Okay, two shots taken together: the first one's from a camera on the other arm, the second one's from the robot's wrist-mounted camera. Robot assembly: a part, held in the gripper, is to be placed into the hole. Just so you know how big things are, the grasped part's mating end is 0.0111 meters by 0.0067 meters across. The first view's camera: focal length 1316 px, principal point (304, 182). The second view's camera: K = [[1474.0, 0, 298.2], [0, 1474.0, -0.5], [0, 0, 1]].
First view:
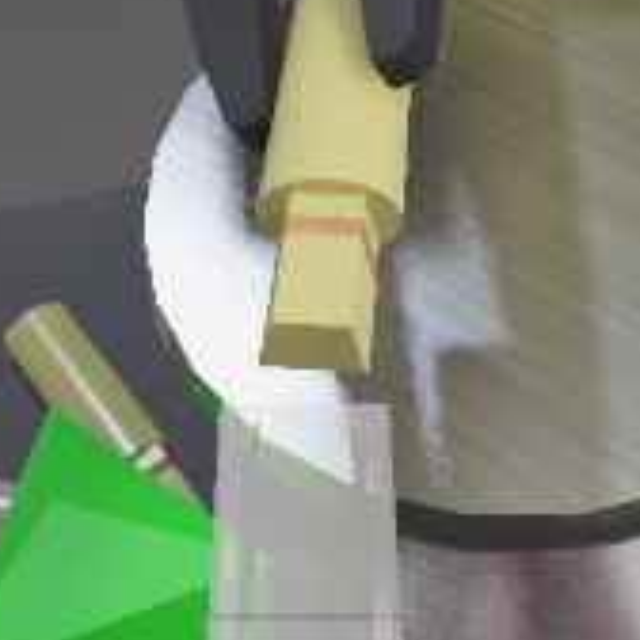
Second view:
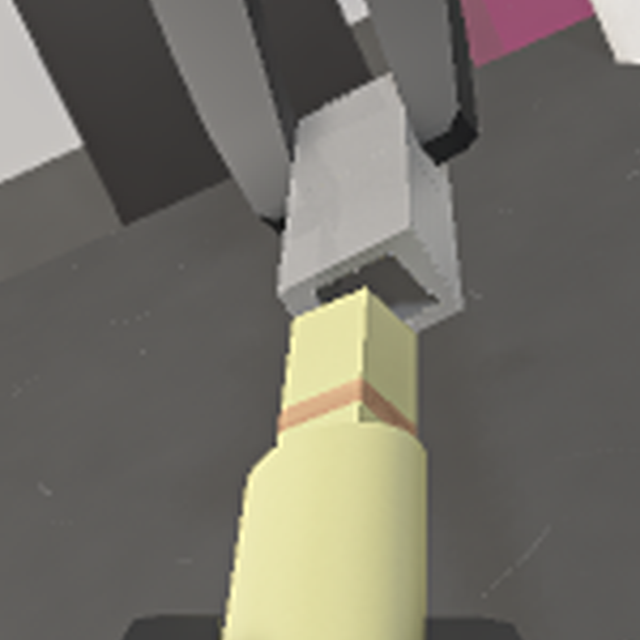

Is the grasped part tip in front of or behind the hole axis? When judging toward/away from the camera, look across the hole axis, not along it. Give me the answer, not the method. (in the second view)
in front
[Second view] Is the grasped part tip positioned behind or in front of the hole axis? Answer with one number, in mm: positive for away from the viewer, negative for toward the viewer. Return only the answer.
-2.1
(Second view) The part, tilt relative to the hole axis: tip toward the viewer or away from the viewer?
toward
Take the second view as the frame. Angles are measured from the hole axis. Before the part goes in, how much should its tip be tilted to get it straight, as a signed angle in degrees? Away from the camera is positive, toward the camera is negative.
+7.4°
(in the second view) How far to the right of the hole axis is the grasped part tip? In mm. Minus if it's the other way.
-2.1
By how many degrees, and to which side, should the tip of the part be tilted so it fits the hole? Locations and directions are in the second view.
1.9° to the left
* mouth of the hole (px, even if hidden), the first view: (304, 438)
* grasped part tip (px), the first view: (312, 347)
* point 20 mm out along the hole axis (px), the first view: (304, 279)
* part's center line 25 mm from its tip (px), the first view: (332, 187)
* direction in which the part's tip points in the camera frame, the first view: [-0.09, 0.62, -0.78]
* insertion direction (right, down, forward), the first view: [0.00, 0.70, -0.72]
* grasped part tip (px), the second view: (347, 327)
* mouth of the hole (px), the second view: (370, 301)
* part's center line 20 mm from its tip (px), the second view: (335, 479)
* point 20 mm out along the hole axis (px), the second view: (369, 417)
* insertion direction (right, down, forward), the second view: [0.05, -0.31, 0.95]
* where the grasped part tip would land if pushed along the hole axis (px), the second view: (349, 282)
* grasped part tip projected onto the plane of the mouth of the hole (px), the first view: (312, 420)
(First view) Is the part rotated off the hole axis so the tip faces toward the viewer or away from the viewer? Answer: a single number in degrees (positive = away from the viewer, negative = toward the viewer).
-5.4
